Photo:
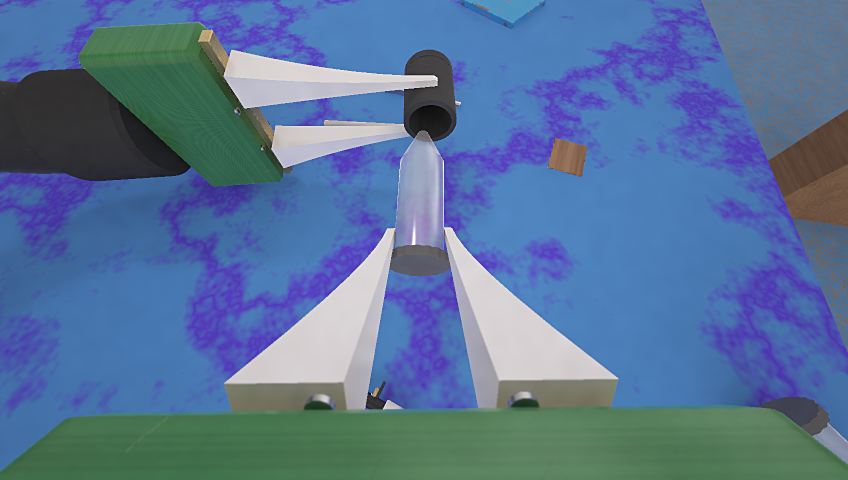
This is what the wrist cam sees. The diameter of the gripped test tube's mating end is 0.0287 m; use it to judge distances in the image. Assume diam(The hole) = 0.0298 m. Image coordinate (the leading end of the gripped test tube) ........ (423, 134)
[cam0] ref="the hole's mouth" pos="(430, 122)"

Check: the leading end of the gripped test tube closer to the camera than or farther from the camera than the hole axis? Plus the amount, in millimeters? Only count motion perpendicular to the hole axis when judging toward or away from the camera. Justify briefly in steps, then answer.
Tip at (423, 134), hole at (430, 122)
Gap along the axis ≈ 8.5 mm
Pushed straight in, it lands at (422, 125)
Its miss has a component of 2.2 px farther from the camera
Scale that way ≈ 1.1 px/mm
Offset = 2.2 / 1.1 = 2.0 mm
Final answer: farther, 2.0 mm
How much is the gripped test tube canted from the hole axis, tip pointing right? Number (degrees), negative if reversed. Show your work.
Tip at (423, 134)
50 mm back along its center line: (420, 195)
If it were straight, that would be at (424, 194)
The difference has a component of 3.4 px left
At about 1.61 px/mm, that's 3.4 / 1.61 = 2.1 mm
Its tail end leans asin(2.1 / 50) = 2° that way, so its tip points right
Final answer: 2
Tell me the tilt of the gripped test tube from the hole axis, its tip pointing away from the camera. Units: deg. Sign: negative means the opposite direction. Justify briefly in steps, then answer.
Tip at (423, 134)
50 mm back along its center line: (420, 195)
If it were straight, that would be at (424, 194)
The difference has a component of 0.1 px farther from the camera
At about 0.9 px/mm, that's 0.1 / 0.9 = 0.1 mm
Its tail end leans asin(0.1 / 50) = 0° that way
Final answer: 0
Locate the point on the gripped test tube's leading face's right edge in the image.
(428, 134)
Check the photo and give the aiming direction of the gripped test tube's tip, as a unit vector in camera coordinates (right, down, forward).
[0.03, -0.91, 0.42]
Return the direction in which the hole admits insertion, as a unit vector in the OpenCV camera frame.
[-0.01, -0.90, 0.43]
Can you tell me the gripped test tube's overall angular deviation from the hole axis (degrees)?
2°
